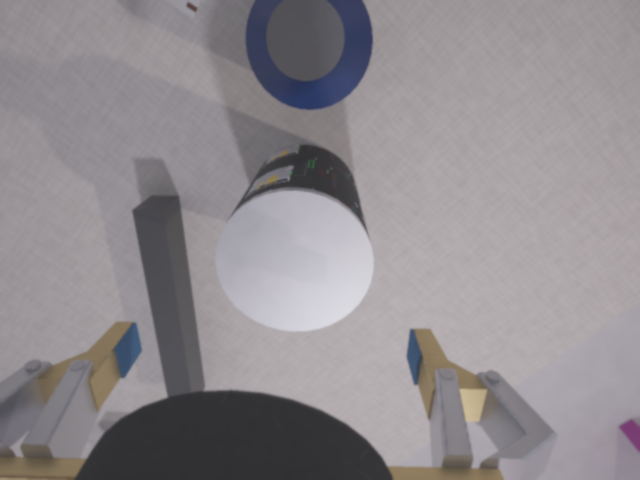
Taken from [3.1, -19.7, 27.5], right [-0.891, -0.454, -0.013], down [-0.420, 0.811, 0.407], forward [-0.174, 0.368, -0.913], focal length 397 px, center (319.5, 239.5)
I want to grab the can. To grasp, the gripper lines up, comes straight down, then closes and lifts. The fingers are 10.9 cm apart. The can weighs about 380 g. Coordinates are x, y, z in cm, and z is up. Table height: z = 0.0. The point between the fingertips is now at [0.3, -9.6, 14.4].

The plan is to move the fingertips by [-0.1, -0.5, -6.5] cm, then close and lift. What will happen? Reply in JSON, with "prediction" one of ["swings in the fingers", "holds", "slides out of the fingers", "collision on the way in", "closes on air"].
{"prediction": "holds"}
